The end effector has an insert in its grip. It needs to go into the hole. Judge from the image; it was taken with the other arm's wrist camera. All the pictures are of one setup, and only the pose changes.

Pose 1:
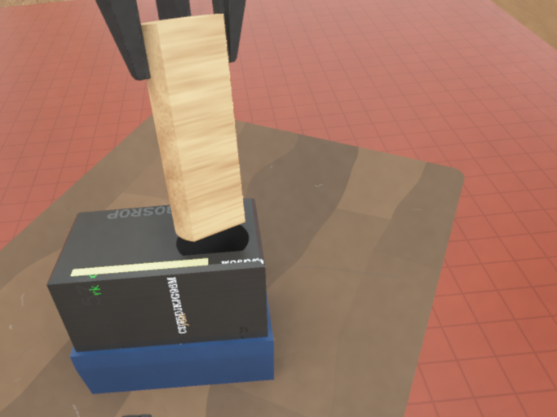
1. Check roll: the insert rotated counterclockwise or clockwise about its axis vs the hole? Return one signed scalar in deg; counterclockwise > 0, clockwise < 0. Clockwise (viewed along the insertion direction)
30
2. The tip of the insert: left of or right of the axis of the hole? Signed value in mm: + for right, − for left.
-0.2
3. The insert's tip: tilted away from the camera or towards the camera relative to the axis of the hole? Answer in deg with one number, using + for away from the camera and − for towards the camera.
-8
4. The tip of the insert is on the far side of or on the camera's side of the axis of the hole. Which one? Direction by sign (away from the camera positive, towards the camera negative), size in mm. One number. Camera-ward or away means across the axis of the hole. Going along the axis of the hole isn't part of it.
-2.1
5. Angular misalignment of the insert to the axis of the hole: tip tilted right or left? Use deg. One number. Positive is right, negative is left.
1
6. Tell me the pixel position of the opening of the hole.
[212, 239]

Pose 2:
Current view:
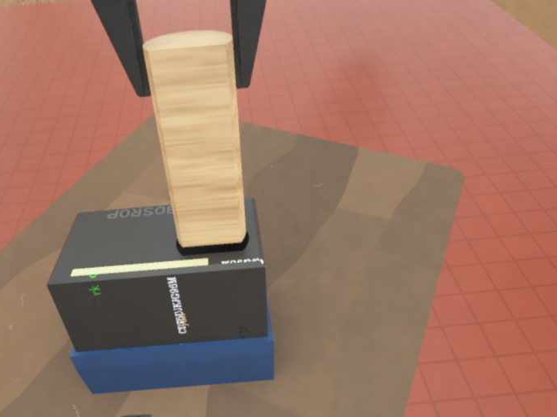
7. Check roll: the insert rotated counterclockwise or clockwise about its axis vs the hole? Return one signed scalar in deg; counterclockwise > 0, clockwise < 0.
0
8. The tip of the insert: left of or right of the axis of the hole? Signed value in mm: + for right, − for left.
0.0
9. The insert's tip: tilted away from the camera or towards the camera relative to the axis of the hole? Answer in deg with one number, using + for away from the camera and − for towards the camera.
0
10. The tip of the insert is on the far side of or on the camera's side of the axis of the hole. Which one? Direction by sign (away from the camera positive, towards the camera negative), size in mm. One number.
0.0
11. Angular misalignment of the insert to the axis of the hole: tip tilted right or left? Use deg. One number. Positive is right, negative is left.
0
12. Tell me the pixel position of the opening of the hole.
[212, 239]

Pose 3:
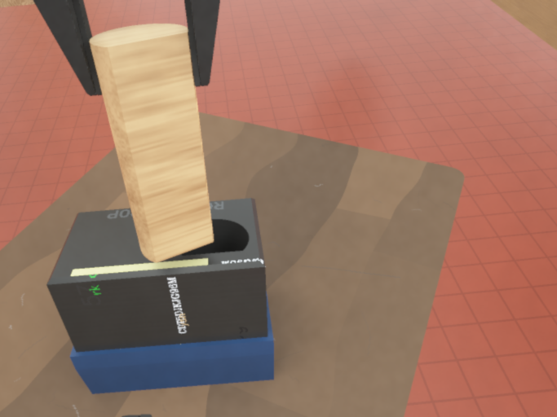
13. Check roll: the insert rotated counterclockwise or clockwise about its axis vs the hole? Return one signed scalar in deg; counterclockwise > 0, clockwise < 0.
26
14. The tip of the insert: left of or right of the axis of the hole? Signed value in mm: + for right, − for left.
-15.1
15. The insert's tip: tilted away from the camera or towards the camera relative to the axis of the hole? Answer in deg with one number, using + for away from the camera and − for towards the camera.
0
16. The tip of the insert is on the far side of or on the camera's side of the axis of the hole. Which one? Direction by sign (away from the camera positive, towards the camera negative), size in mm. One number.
-10.1
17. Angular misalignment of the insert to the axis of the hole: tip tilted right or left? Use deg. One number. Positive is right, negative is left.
0
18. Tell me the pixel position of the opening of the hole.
[212, 239]

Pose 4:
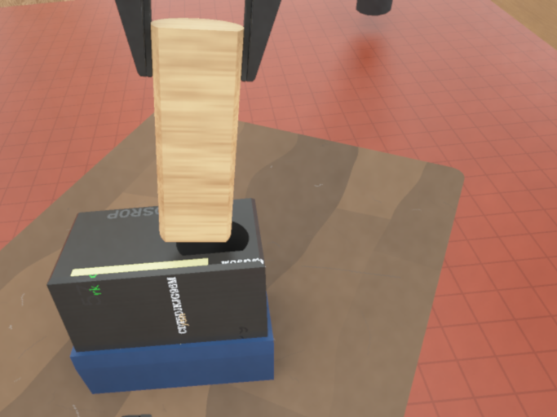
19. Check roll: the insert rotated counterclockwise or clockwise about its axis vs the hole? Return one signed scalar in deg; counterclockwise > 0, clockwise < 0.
3
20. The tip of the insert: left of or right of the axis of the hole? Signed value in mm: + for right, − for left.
-6.8
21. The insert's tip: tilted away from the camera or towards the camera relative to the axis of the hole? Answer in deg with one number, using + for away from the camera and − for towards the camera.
-2
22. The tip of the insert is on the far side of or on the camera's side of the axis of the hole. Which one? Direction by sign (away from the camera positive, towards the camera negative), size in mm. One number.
-4.4
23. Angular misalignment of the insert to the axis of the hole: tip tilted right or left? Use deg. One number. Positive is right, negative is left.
-8
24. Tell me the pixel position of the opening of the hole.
[212, 239]

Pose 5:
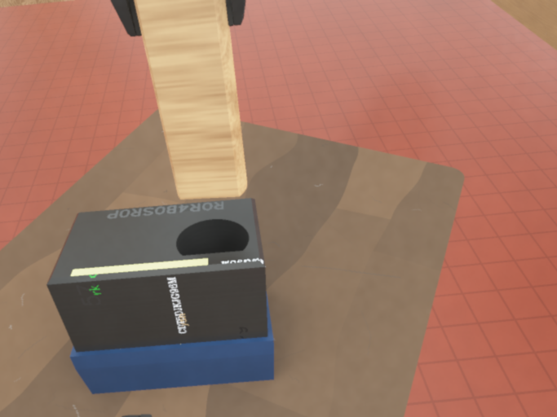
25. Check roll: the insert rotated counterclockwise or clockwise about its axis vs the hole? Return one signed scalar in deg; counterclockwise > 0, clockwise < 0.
-8
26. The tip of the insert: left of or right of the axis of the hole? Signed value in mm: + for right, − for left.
2.6
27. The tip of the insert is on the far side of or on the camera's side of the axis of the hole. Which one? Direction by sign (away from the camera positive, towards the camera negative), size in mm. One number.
7.0
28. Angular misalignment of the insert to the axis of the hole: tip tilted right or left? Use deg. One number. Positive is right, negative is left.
3
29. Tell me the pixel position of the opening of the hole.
[212, 239]

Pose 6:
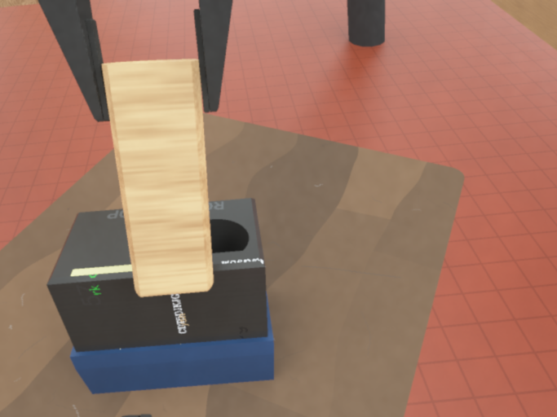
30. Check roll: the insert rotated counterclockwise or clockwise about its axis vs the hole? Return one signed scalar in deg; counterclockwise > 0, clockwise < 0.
5
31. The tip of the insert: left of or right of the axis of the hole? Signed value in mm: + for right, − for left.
-18.4
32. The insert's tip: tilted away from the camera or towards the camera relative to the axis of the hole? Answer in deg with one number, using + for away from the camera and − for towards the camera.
-12
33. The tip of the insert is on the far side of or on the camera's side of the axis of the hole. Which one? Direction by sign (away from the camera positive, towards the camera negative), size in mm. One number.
-28.8
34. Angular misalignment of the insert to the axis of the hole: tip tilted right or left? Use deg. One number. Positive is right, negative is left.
-4
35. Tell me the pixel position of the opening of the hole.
[212, 239]

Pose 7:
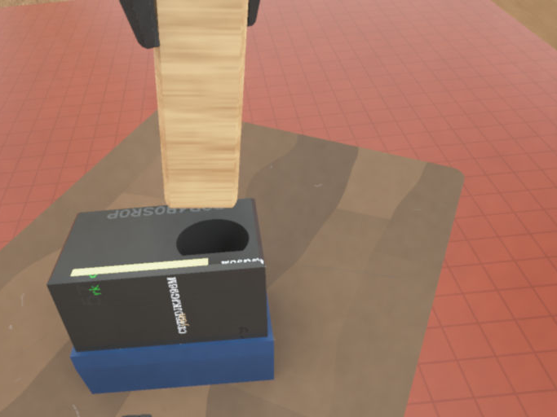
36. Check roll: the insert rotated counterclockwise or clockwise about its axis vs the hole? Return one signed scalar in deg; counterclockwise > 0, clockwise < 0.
2
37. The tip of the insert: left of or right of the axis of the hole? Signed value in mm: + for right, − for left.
-2.4
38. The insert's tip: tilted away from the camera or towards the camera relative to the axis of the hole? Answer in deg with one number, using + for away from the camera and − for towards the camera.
5
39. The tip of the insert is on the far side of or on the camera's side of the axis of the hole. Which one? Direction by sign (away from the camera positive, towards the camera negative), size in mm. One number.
0.5
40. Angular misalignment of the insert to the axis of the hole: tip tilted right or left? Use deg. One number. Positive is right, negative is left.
-6
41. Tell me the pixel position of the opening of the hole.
[212, 239]

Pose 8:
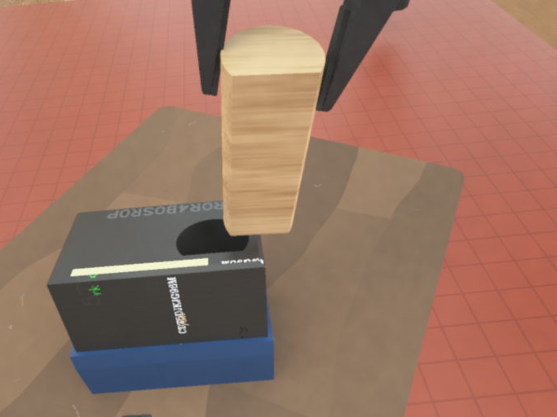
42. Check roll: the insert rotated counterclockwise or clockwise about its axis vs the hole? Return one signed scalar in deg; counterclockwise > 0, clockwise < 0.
1
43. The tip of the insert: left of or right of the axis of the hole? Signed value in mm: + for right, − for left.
20.9
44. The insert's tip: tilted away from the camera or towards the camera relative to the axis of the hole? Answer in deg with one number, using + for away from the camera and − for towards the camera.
20
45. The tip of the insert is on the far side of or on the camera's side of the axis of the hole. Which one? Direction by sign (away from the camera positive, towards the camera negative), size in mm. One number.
1.6
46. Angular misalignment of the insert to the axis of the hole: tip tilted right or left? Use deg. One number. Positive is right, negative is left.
-3
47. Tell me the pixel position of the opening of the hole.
[212, 239]
